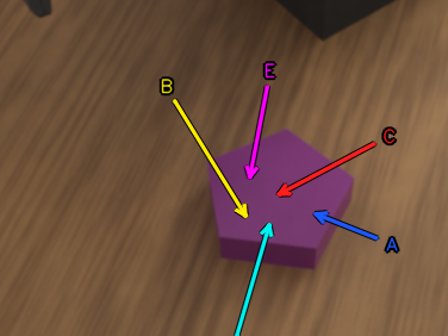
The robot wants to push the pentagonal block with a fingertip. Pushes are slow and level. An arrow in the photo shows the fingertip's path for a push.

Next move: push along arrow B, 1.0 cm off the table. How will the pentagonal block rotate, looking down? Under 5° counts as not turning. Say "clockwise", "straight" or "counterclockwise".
counterclockwise
